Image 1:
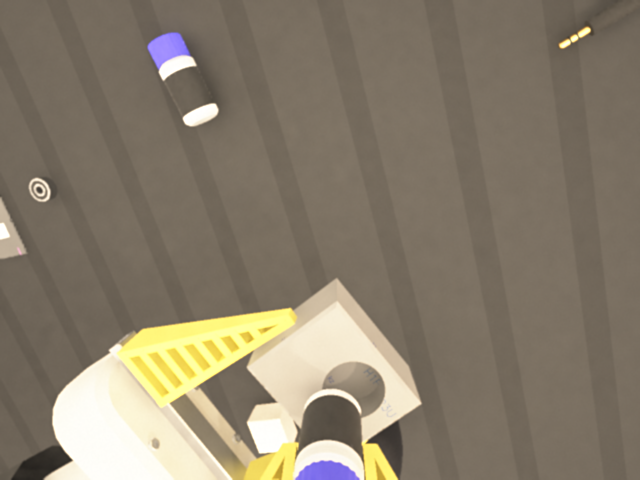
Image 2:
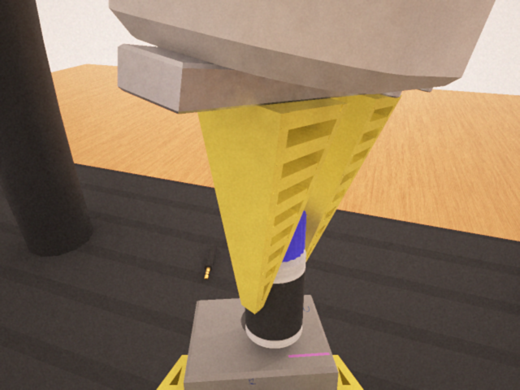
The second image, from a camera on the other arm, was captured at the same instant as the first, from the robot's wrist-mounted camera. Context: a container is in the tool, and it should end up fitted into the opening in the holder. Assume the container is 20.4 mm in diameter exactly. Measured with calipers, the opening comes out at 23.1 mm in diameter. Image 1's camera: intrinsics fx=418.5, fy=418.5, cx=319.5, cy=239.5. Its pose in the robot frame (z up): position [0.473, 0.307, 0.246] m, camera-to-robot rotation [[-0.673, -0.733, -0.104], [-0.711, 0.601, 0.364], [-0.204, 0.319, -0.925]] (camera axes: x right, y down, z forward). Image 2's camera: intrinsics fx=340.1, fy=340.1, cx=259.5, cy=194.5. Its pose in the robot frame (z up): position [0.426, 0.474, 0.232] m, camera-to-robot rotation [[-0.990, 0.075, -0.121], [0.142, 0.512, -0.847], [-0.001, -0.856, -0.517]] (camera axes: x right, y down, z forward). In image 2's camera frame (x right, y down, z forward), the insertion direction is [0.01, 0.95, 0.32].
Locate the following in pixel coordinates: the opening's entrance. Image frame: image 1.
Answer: (353, 390)

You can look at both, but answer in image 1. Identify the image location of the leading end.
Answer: (332, 411)

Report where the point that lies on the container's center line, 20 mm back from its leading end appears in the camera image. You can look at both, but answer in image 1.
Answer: (330, 451)

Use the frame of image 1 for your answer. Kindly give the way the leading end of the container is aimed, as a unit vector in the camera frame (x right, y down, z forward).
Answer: [0.07, -0.23, 0.97]

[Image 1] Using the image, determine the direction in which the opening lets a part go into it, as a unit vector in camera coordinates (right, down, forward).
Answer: [0.04, -0.20, 0.98]

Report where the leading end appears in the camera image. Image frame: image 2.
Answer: (273, 330)

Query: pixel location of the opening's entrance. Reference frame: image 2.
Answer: (270, 319)

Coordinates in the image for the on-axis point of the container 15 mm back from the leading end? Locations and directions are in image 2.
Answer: (274, 296)

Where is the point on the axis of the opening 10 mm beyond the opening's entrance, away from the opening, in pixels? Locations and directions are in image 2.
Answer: (270, 298)

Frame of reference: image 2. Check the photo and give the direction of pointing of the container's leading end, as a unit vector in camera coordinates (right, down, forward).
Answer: [0.00, 0.93, 0.36]

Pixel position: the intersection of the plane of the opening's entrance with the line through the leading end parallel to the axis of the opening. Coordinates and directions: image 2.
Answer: (273, 337)

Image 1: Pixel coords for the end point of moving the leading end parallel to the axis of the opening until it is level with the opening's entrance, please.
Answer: (332, 406)

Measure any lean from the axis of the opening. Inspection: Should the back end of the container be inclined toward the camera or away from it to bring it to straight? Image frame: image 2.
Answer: The back end should be inclined 2° away from the camera.

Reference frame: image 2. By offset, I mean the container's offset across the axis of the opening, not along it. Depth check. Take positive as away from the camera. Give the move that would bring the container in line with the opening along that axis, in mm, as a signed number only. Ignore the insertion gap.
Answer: +9.9

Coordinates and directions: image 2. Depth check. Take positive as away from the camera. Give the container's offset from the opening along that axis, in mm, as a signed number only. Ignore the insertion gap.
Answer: -9.9
